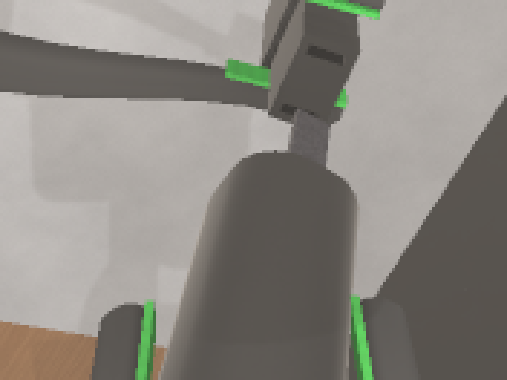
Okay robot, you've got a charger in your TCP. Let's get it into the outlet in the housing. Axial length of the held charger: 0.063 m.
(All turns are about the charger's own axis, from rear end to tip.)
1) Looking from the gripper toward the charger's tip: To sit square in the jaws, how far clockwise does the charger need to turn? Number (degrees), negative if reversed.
-30
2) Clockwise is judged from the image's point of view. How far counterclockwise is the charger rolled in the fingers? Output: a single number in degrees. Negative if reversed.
-30
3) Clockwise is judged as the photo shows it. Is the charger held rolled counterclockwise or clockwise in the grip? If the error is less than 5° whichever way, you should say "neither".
Clockwise
